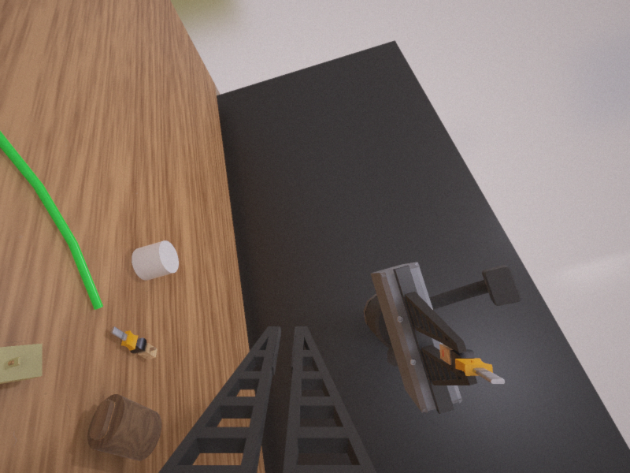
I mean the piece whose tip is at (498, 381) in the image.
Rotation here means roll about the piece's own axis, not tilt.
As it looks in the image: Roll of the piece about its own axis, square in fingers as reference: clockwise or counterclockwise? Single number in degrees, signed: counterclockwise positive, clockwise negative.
-15
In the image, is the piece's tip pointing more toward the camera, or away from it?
toward
